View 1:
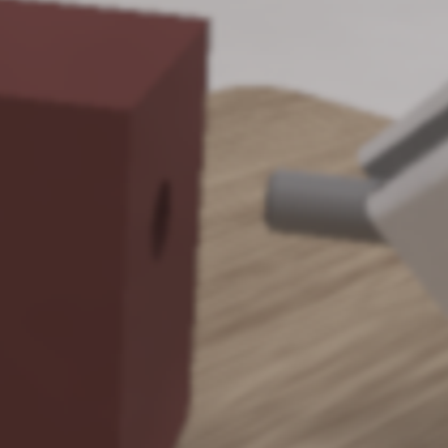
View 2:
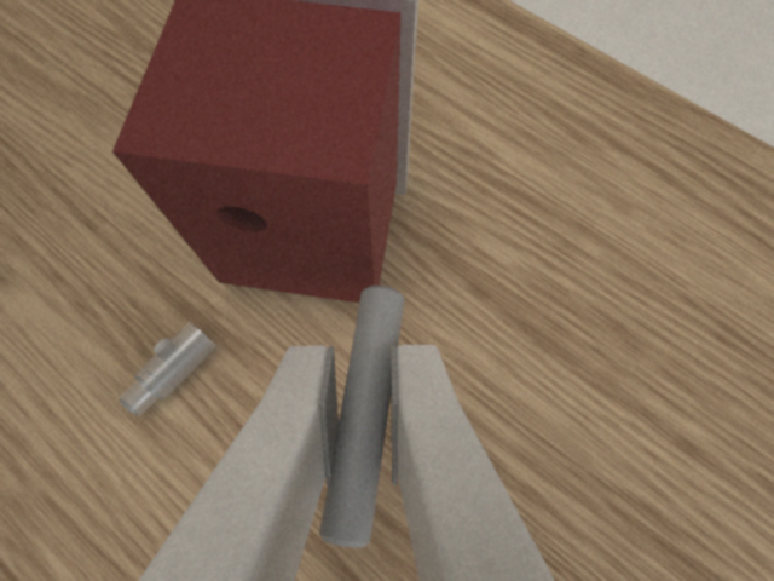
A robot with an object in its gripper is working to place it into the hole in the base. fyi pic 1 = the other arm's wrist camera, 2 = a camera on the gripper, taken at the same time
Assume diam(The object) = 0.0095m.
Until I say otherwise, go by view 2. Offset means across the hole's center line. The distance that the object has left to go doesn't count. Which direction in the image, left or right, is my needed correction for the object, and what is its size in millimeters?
Left, 33 mm

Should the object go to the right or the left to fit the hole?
It should go to the left.
